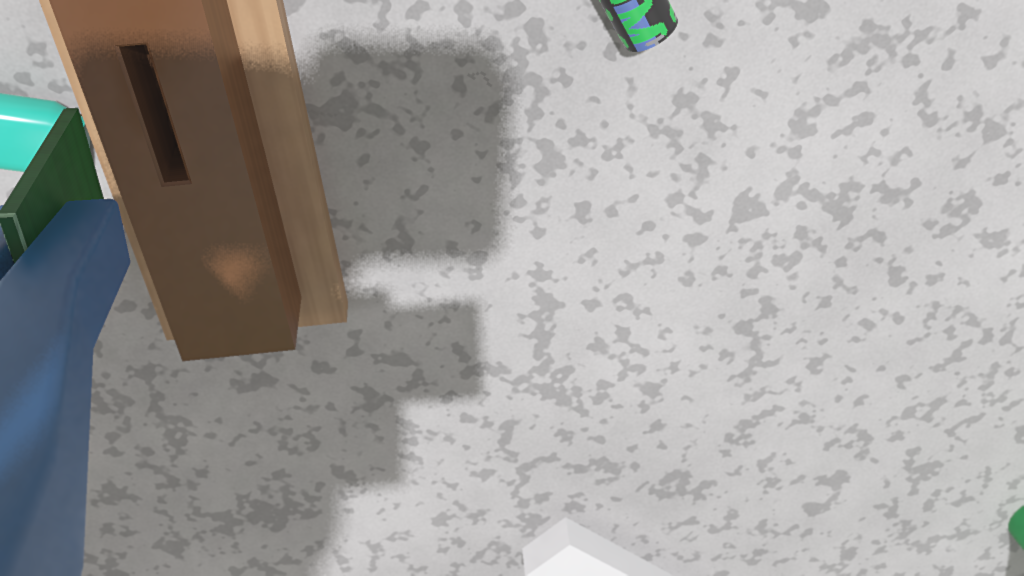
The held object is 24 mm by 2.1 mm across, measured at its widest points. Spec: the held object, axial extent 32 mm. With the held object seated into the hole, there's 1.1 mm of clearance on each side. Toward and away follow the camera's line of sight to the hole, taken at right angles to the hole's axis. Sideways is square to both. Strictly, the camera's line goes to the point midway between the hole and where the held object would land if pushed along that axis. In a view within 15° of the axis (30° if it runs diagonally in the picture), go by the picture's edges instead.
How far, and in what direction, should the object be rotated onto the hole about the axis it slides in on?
3 degrees counterclockwise
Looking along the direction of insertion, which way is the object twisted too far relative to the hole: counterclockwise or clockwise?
clockwise
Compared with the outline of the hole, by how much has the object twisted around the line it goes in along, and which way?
Clockwise, 3°.
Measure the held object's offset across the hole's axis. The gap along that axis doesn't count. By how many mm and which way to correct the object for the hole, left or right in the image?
5.5 mm right
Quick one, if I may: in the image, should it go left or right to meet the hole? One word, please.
right
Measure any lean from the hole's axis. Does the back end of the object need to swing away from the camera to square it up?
Yes
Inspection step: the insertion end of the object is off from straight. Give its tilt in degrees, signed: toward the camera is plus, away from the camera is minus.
-4°
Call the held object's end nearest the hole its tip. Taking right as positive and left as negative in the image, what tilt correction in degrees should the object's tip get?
-2°
